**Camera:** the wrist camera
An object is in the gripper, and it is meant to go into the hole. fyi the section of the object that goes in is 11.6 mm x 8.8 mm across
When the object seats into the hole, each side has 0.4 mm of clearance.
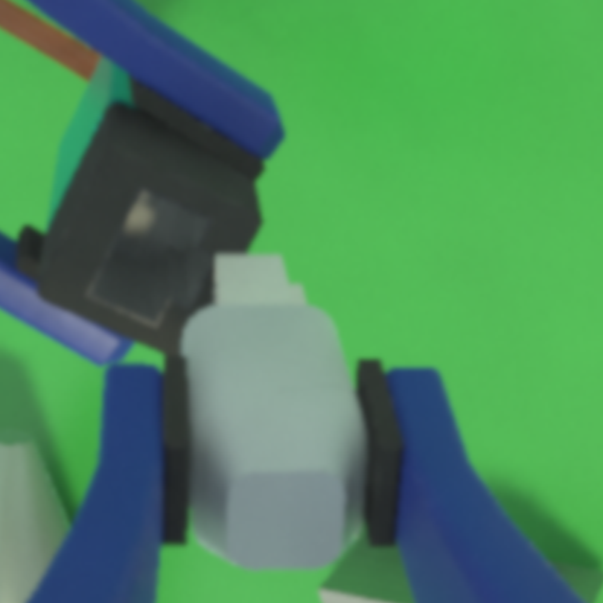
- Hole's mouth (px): (148, 257)
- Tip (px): (246, 306)
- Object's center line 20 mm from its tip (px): (262, 395)
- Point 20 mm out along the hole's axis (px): (149, 337)
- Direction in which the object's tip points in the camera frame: [-0.05, -0.43, 0.90]

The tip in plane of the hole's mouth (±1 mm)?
Yes
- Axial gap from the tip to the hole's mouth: 0.3 mm
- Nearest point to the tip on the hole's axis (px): (148, 259)
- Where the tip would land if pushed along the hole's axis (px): (246, 305)

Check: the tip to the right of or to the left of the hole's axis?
Right

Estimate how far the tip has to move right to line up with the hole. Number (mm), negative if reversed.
-9.5

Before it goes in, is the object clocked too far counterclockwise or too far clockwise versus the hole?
counterclockwise

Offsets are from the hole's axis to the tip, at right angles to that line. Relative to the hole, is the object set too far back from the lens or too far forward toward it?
Too far back from the lens, 6.0 mm.

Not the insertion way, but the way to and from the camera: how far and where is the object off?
6.0 mm too far from the camera

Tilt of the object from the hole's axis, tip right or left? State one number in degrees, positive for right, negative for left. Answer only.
-1

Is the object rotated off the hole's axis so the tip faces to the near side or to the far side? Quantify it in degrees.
1° to the near side
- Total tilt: 2°
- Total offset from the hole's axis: 11.2 mm
